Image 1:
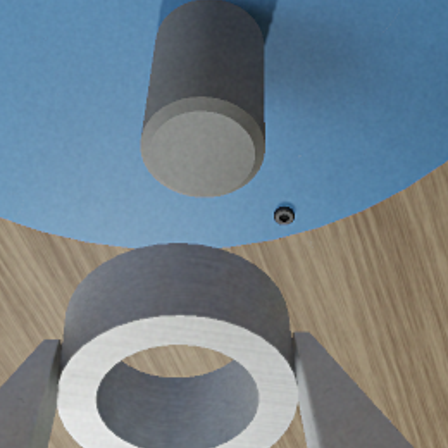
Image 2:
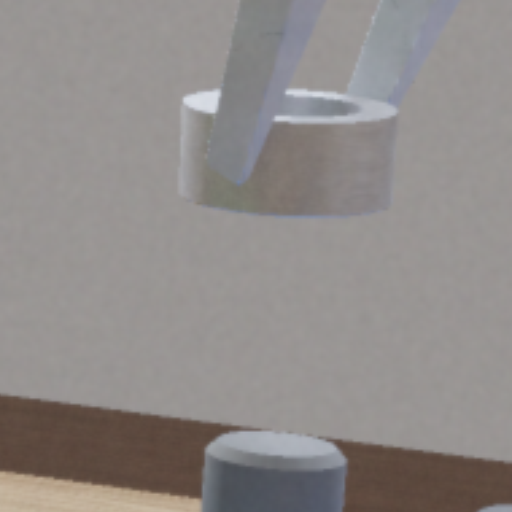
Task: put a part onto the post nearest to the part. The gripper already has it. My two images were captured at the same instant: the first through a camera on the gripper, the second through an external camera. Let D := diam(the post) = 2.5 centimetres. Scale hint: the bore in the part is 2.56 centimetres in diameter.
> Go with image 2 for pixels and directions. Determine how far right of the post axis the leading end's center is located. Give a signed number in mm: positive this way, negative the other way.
-2.1
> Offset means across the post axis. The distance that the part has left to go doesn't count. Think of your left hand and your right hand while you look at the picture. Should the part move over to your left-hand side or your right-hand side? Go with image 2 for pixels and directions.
It should move over to the right-hand side.
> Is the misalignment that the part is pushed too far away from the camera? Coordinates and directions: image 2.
Yes
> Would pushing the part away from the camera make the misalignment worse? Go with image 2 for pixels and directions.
Yes
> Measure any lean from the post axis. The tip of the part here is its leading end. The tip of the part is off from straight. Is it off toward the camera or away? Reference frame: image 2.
away
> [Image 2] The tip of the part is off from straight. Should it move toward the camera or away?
toward
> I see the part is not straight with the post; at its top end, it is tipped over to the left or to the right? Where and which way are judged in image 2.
It is tipped to the left.
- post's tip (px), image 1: (202, 154)
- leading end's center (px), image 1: (177, 326)
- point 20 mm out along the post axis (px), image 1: (197, 219)
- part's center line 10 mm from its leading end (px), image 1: (177, 370)
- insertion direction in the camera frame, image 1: [0.04, -0.60, 0.80]
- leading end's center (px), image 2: (286, 197)
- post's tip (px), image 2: (277, 443)
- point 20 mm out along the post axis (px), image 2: (286, 331)
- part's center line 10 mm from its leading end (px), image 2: (288, 141)
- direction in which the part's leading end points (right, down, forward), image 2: [-0.05, 0.98, 0.17]
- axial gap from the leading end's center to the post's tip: 43.1 mm
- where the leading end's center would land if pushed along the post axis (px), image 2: (266, 438)
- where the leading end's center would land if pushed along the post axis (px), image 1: (190, 170)
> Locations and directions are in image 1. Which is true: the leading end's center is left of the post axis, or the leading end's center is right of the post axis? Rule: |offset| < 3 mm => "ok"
ok
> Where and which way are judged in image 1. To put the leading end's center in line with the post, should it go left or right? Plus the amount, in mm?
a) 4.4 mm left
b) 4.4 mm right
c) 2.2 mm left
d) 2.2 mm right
d
